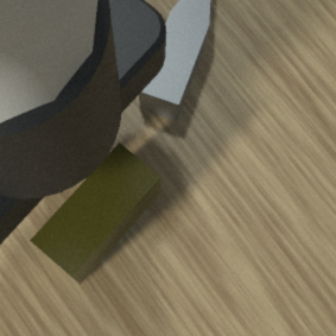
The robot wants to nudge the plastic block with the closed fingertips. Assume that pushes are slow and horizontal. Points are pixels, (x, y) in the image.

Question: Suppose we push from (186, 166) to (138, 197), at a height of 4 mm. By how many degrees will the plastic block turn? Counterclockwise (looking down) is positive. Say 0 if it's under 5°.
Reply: 0
